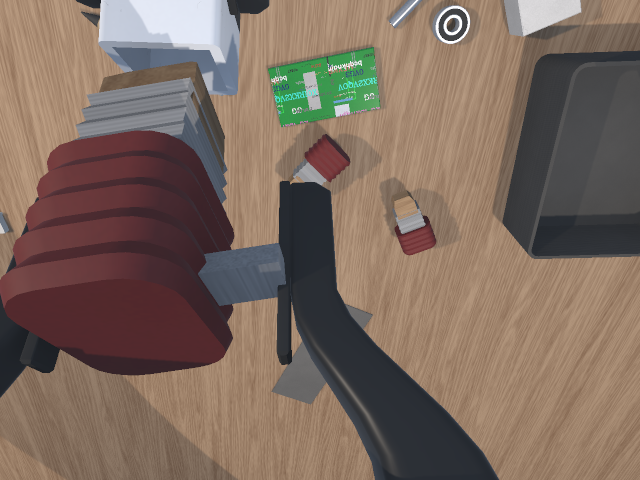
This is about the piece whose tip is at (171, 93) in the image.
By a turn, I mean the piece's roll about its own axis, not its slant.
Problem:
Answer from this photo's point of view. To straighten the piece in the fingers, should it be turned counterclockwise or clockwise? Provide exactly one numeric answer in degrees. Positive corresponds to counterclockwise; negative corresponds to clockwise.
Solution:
-6
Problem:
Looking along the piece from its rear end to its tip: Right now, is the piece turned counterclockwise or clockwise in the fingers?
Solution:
Counterclockwise
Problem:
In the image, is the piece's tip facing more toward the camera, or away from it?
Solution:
Away
